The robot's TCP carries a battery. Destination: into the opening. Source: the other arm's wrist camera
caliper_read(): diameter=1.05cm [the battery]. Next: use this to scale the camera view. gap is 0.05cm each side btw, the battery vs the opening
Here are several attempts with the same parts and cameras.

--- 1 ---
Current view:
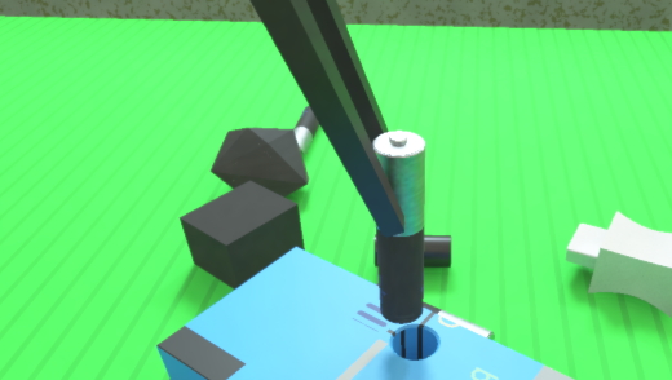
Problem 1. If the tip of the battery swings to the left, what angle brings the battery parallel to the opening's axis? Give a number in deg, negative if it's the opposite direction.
0
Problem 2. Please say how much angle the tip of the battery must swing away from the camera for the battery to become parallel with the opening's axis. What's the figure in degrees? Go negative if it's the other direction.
0

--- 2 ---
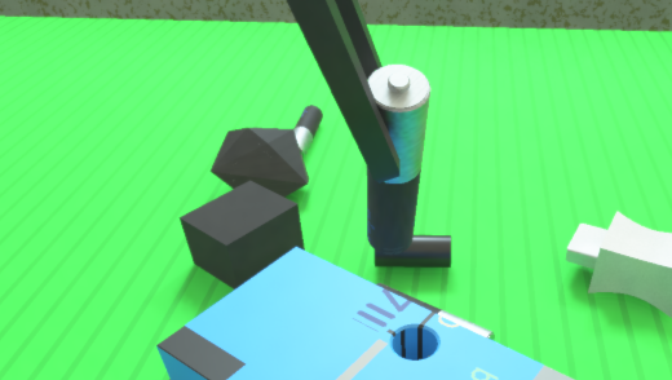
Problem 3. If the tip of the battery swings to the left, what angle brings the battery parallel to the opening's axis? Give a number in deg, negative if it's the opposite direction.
-3
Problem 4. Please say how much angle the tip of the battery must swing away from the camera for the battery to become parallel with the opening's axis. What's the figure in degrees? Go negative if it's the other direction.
-21

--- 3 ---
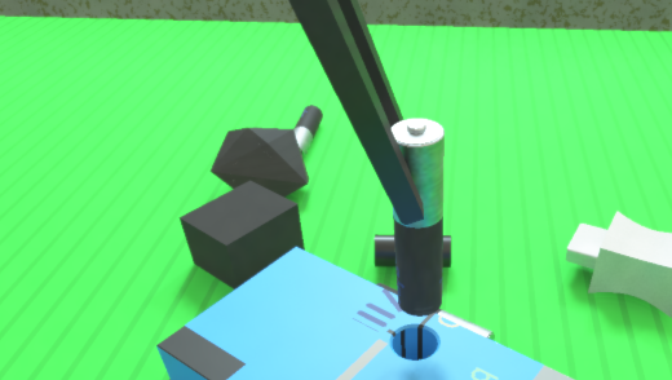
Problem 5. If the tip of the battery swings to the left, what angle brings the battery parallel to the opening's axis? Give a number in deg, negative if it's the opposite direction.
1
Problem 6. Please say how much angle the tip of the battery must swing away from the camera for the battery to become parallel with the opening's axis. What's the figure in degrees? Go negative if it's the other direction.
-2

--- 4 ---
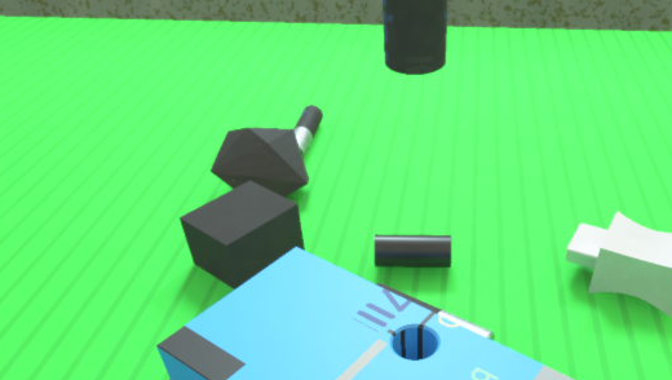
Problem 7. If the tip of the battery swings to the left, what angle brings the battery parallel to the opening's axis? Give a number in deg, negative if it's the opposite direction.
0
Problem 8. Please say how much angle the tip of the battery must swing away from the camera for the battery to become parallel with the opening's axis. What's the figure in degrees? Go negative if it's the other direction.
0

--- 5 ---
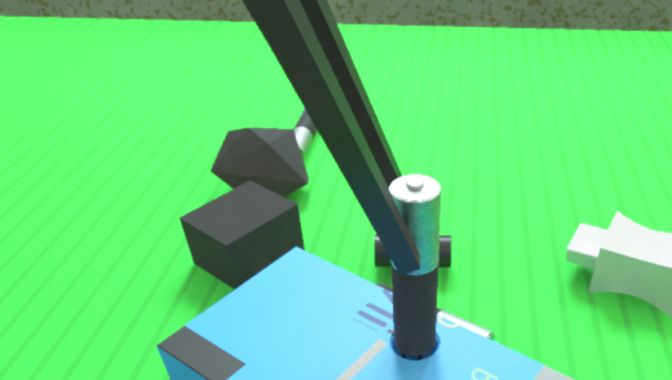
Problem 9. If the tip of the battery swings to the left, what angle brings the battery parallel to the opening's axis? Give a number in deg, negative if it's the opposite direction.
0
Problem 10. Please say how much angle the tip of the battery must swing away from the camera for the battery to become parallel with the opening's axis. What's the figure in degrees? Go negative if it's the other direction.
0

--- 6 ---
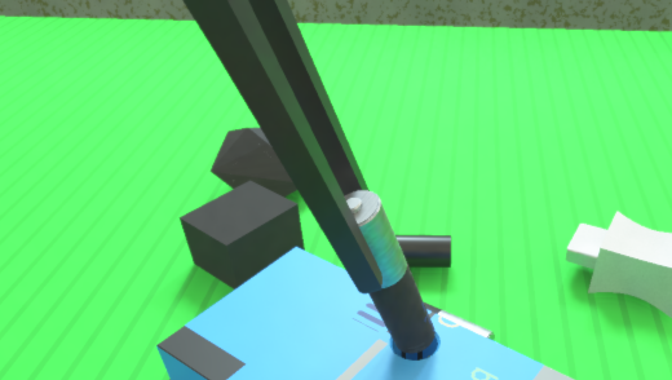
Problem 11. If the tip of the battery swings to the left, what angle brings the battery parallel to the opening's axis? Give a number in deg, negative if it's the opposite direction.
15
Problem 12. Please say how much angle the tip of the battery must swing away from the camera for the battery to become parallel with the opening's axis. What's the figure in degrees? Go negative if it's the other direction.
-9

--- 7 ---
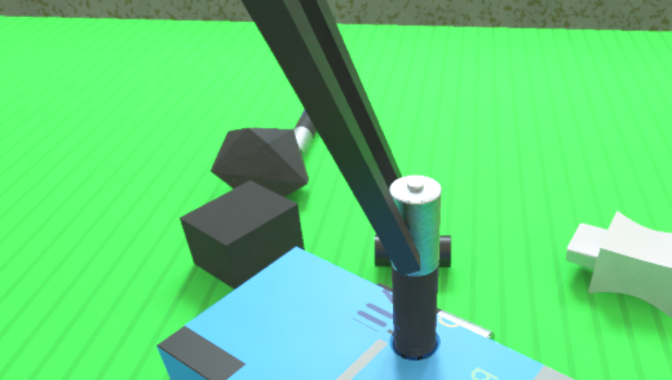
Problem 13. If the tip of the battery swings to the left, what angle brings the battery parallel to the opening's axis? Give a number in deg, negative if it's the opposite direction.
0
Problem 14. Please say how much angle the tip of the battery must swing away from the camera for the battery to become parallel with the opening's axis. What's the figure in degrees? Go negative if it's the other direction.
0

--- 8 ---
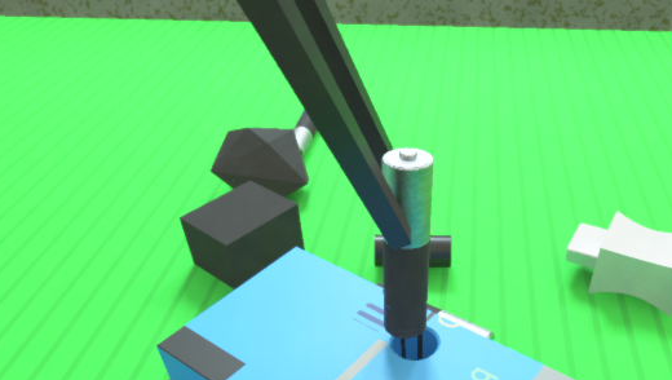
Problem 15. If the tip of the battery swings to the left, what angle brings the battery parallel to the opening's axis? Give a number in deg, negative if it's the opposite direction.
-1
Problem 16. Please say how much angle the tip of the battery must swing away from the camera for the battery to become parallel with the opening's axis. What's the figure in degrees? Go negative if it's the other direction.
5
